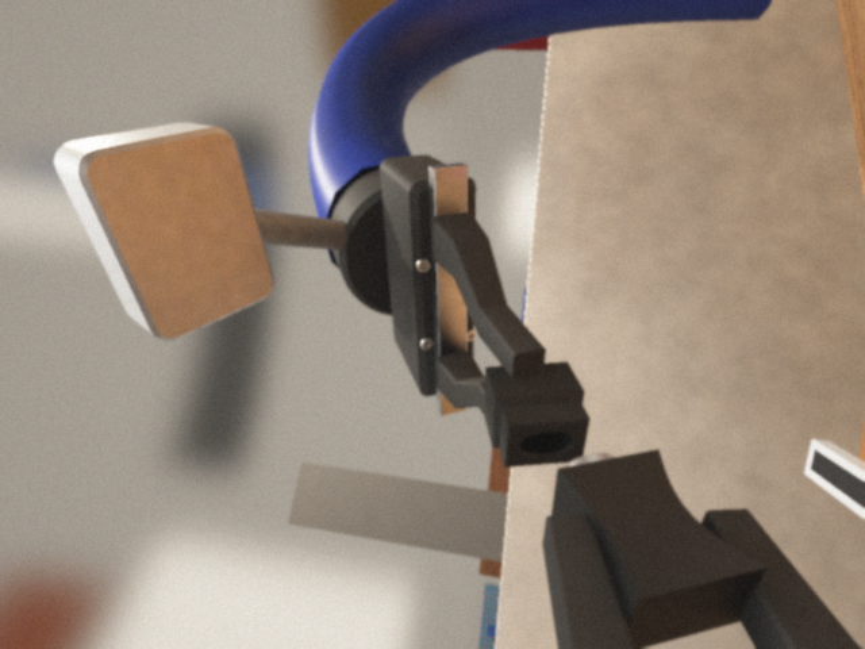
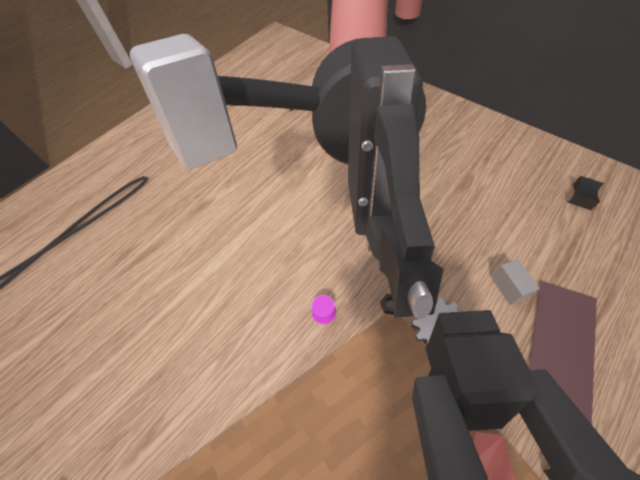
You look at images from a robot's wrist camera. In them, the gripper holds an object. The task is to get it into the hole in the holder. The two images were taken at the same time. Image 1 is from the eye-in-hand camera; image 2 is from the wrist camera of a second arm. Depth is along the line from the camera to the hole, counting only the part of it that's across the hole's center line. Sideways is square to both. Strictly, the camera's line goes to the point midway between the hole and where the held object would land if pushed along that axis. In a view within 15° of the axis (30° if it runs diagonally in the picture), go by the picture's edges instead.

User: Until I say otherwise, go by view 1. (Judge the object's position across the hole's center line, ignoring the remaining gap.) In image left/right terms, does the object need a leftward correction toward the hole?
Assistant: Yes

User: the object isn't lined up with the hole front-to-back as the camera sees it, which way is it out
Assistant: forward, toward the camera

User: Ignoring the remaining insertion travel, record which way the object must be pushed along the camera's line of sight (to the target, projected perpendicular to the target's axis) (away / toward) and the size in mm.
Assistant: Away, 2.9 mm

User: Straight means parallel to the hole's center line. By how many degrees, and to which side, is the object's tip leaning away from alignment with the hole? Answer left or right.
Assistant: 8 degrees, left

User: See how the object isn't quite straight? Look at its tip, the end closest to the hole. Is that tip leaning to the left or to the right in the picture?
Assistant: Left
